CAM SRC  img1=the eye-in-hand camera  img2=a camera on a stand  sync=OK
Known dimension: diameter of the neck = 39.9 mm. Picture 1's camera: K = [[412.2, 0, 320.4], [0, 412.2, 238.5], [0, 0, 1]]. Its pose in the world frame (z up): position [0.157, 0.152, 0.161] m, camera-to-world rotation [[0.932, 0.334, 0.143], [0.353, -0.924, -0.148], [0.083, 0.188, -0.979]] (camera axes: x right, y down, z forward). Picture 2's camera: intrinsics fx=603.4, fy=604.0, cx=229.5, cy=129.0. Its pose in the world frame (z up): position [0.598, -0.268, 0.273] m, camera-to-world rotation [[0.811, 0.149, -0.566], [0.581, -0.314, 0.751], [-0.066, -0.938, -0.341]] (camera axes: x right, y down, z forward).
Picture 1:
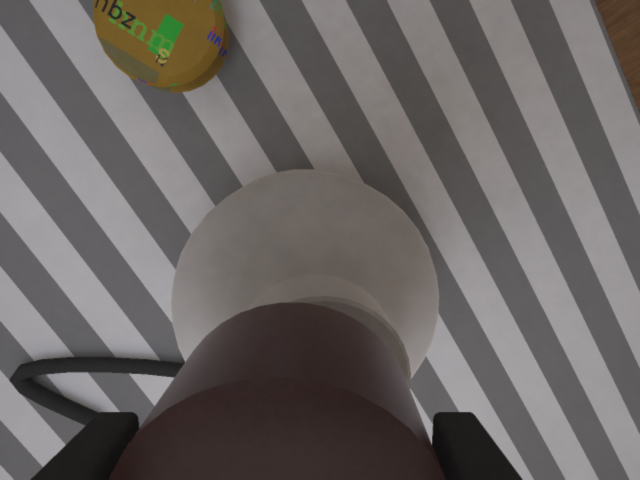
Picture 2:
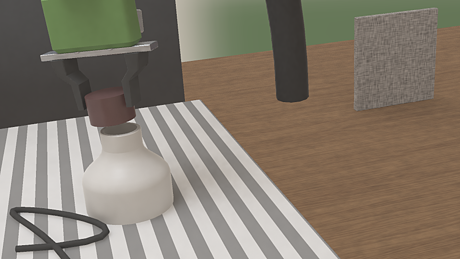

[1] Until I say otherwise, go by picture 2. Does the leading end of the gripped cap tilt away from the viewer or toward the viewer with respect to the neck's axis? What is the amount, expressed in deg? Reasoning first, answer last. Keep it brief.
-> If it were straight, the gripped cap would be seen about 72° from end-on
It's seen about 75° from end-on
Its rear end leans 75 - 72 = 3° away from the viewer, so its leading end points toward the viewer
So: toward, 3°
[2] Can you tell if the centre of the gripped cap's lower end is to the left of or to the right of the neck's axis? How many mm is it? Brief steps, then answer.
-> Leading end at (113, 119), neck at (120, 128)
Gap along the axis ≈ 9.4 mm
Pushed straight on, it lands at (114, 128)
Its miss has a component of 5.4 px to the left
Scale that way ≈ 1.05 px/mm
Offset = 5.4 / 1.05 = 5.1 mm
So: left, 5.1 mm
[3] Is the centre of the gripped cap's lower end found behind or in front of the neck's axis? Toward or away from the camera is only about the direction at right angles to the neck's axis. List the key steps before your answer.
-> Picture 2: leading end at (113, 119), neck at (120, 128)
Picture 1: leading end at (293, 414), neck at (320, 386)
Let g be the gap along the axis, d the offset away from picture 2's camera, and s the offset to the right in picture 2
s ≈ -5.2 mm
In picture 2 it looks 9.8 mm out along the axis: 0.95 g + 0.32 d = 9.8
In picture 1 it looks 4.0 mm out along the axis: 0.51 g - 0.81 d - 0.29 s = 4.0
Solving: g = 9.4 mm, d = 2.8 mm
So: behind
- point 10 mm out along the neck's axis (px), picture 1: (324, 415)
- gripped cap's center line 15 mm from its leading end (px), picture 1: (286, 472)
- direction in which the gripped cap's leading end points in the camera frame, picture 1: [0.00, -0.17, 0.98]
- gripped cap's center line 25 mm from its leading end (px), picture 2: (108, 94)
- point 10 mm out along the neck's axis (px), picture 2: (118, 119)
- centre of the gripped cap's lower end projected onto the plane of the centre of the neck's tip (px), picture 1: (292, 387)
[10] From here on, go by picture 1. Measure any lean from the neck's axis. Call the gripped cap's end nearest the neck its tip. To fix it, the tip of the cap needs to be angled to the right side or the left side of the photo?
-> It needs to be angled to the left side.
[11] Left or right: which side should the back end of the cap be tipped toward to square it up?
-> Right
